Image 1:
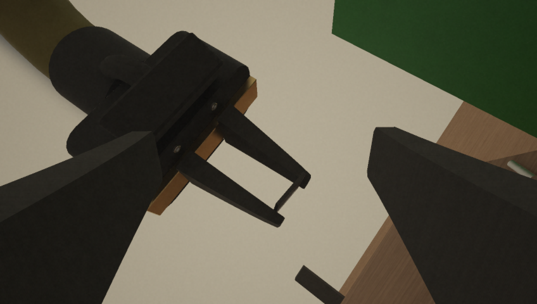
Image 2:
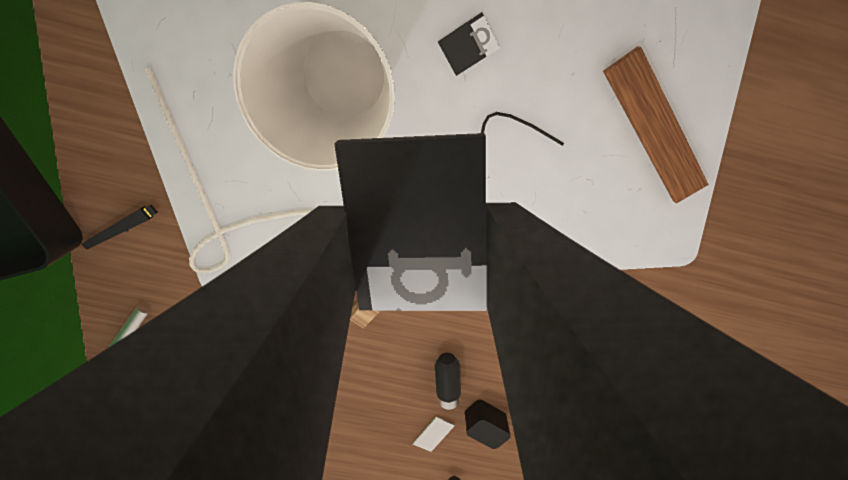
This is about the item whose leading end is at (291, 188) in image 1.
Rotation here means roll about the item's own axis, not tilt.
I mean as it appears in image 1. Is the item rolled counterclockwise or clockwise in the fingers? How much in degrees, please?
Clockwise, 6 degrees
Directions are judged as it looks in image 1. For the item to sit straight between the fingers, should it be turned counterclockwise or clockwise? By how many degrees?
Counterclockwise, 6 degrees
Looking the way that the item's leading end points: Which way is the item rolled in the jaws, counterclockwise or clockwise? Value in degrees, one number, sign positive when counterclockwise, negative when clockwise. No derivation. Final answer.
+6
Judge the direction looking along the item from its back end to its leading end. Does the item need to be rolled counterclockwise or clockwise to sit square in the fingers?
Clockwise
